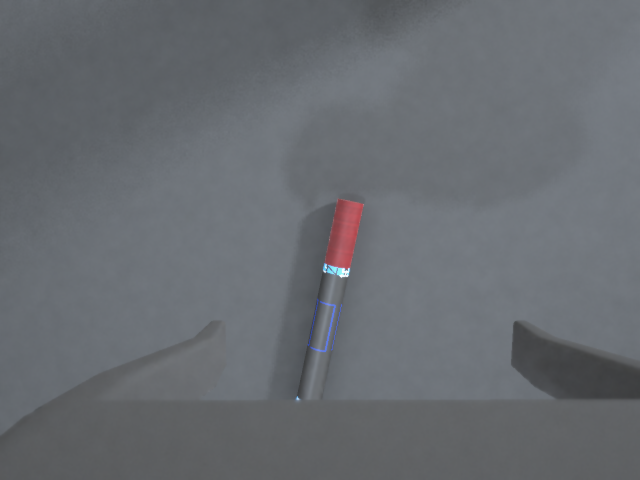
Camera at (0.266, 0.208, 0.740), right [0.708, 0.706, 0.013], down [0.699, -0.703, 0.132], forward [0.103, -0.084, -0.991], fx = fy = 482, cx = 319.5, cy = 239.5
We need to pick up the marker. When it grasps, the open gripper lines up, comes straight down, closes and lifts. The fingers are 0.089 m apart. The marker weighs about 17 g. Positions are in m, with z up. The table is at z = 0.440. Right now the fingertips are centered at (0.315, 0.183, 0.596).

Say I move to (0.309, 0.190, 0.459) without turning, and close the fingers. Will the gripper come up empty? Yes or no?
Yes

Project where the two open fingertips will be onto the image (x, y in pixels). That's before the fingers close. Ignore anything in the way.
(268, 247) and (418, 248)

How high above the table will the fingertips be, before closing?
0.019 m
